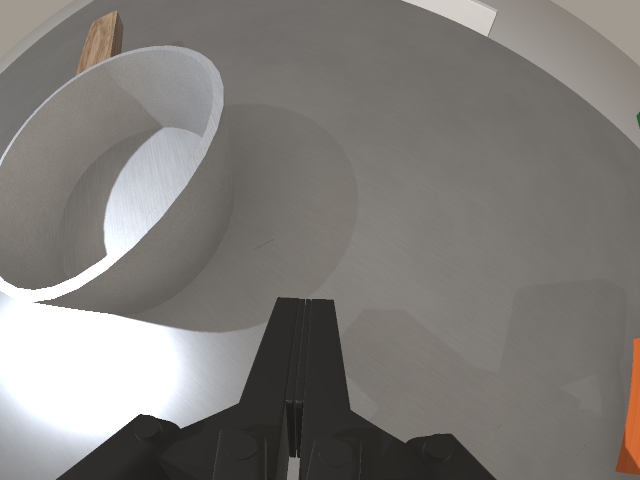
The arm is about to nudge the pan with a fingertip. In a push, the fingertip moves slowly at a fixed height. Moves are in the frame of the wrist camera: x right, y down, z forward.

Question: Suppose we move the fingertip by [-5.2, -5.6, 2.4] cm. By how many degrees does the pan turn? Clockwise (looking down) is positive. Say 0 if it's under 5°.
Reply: -16
